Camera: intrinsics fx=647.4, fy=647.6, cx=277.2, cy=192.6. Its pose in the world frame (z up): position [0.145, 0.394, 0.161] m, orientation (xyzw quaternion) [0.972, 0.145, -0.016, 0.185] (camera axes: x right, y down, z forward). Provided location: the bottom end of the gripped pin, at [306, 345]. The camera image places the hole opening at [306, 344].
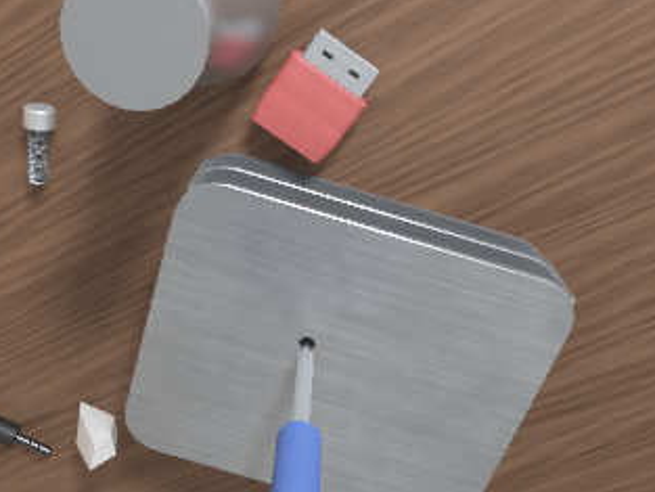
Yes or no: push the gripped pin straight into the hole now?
Yes. It's lined up and straight, so push it straight in.
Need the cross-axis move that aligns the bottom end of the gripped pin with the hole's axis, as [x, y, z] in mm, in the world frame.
[0.0, 0.0, 0.0]
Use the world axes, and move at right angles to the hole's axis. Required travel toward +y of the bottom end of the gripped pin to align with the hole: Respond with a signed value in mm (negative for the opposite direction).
0.0
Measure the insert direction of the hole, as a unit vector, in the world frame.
[0.00, 0.00, -1.00]
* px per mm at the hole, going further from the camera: 2.9
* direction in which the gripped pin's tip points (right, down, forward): [0.09, -0.36, 0.93]
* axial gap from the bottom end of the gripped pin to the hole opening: 0.2 mm
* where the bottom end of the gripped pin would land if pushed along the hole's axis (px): [306, 344]
